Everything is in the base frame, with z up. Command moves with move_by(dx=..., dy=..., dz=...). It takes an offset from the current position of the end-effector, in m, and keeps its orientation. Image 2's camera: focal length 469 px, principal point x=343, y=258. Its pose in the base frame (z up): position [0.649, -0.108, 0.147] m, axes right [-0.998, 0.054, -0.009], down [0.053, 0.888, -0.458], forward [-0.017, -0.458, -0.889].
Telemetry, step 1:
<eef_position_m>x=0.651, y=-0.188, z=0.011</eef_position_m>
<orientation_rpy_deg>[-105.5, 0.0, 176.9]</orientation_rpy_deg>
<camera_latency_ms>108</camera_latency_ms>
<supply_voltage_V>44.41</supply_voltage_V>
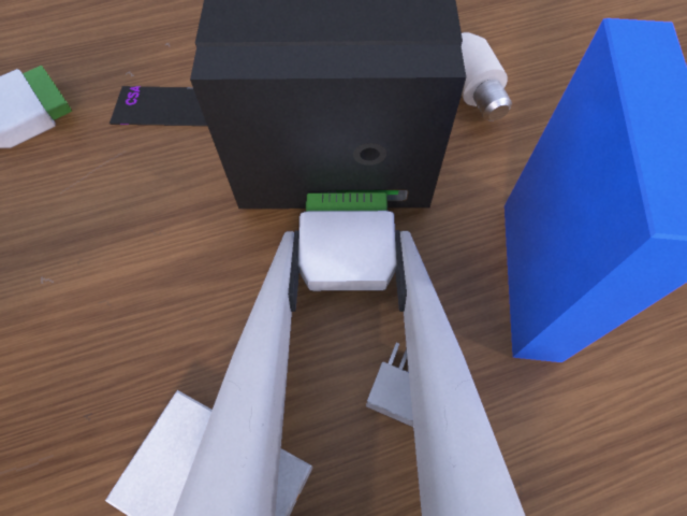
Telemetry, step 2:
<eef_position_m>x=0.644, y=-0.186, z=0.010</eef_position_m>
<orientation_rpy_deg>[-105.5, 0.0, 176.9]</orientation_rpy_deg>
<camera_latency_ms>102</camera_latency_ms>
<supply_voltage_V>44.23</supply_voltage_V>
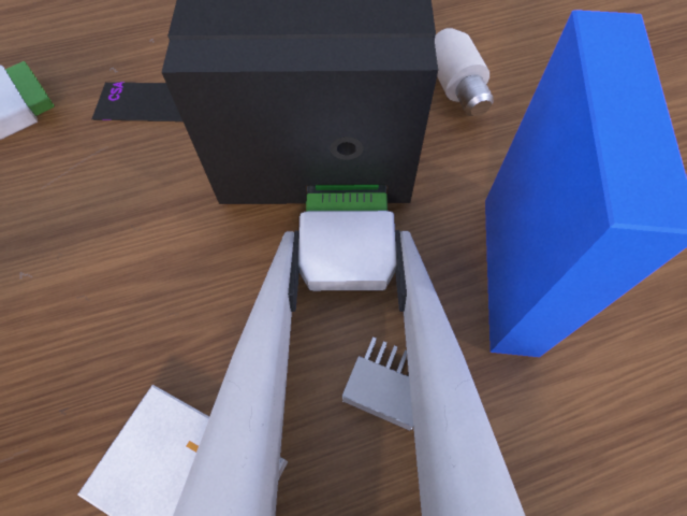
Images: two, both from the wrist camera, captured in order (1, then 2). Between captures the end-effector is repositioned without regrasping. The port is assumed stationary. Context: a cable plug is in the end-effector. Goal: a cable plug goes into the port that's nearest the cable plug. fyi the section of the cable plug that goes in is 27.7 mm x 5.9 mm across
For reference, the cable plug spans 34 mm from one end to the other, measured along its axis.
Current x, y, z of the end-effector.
x=0.644, y=-0.186, z=0.010
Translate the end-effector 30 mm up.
move_by(dx=0.000, dy=0.000, dz=0.030)
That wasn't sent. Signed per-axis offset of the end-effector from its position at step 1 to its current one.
x=-0.007, y=0.002, z=-0.001
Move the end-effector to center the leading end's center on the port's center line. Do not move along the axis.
move_by(dx=0.000, dy=0.000, dz=0.000)
